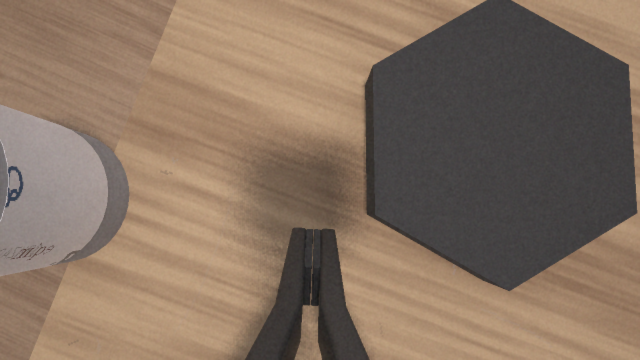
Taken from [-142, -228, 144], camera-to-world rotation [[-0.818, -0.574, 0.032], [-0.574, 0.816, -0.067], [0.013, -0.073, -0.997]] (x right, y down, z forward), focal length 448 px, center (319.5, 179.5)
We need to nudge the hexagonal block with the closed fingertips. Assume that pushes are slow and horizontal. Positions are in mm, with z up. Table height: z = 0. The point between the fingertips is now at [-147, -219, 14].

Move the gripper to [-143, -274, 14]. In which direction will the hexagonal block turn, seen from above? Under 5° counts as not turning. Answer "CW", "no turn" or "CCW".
CW
